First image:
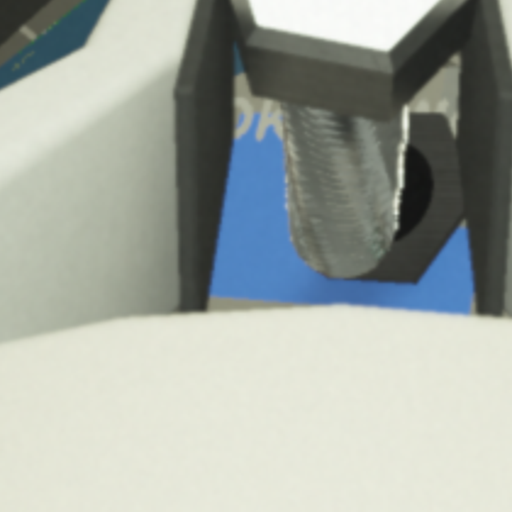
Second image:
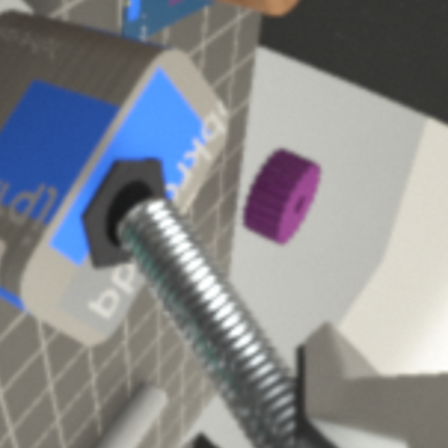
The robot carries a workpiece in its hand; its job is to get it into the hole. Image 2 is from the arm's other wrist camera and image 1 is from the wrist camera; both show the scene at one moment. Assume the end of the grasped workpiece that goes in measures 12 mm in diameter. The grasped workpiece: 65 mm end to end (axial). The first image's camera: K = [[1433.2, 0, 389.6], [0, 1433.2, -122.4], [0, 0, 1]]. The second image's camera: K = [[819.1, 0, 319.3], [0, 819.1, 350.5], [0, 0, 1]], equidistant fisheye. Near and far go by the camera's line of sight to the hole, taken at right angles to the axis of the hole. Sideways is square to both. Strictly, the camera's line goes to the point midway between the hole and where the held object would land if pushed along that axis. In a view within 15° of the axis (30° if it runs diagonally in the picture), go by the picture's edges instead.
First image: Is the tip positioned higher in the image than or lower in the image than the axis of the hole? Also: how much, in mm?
lower, 6.2 mm
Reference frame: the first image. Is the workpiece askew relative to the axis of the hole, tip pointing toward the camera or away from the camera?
away
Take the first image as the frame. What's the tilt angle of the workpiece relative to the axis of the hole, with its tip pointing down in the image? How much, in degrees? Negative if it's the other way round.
16
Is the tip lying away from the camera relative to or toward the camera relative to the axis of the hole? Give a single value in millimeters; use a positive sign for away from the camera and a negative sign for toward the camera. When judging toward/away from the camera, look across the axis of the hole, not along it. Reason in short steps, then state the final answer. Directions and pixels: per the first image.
The first image: tip at x=342, y=228, hole at x=382, y=192
The second image: tip at x=147, y=220, hole at x=130, y=213
Let g be the gap along the axis, d the offset away from the first image's camera, and s the offset downward in the first image
s ≈ 6.2 mm
In the first image it looks 1.0 mm out along the axis: 0.55 g + 0.84 d - 0.03 s = 1.0
In the second image it looks 3.2 mm out along the axis: 0.79 g + 0.41 d - 0.45 s = 3.2
Solving: g = 10.4 mm, d = -5.4 mm
So: -5.4
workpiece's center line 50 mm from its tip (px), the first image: x=345, y=29
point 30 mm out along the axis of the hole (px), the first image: x=262, y=90
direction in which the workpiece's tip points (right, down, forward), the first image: [-0.03, 0.54, 0.84]
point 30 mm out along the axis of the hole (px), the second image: x=259, y=270
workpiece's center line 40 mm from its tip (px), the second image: x=269, y=405
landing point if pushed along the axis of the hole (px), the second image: x=104, y=202
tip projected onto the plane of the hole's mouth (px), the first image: x=381, y=258
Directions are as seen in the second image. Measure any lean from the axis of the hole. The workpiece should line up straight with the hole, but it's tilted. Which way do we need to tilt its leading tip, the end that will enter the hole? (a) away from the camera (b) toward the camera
b
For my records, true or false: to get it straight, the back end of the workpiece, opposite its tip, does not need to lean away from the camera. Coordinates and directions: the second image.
False
